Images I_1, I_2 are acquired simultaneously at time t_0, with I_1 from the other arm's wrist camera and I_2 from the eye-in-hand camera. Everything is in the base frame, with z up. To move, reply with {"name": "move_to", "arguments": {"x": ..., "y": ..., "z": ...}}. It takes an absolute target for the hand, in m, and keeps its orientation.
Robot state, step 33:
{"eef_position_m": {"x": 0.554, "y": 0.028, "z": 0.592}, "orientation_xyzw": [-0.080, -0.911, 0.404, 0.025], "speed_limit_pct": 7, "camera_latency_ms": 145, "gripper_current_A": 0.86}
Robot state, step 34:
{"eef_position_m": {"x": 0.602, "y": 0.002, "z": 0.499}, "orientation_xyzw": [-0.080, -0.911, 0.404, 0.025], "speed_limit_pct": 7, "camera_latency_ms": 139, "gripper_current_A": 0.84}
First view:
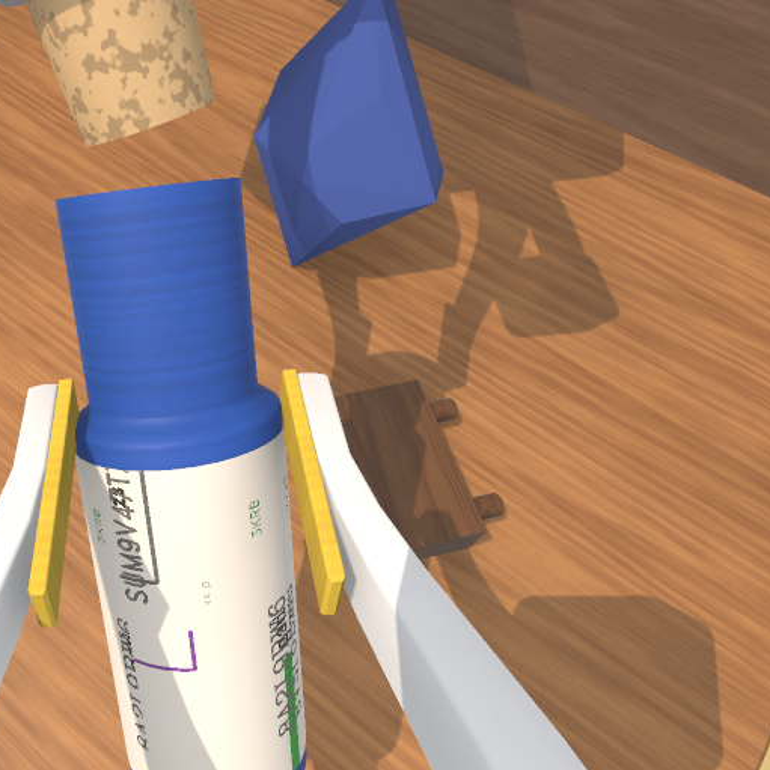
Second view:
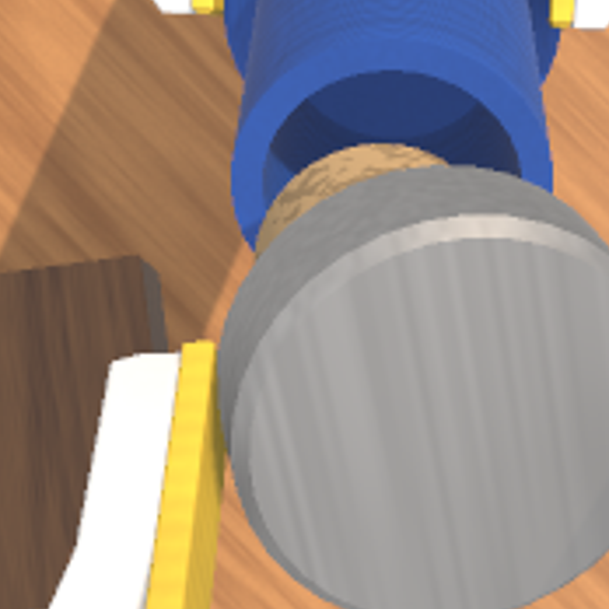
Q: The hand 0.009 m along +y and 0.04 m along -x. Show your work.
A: Now at {"x": 0.602, "y": 0.002, "z": 0.499}
Move by {"x": -0.040, "y": 0.009, "z": 0.000}
x: 0.602 - 0.040 = 0.562
y: 0.002 + 0.009 = 0.011
z: 0.499 + 0.000 = 0.499
Final answer: {"name": "move_to", "arguments": {"x": 0.562, "y": 0.011, "z": 0.499}}
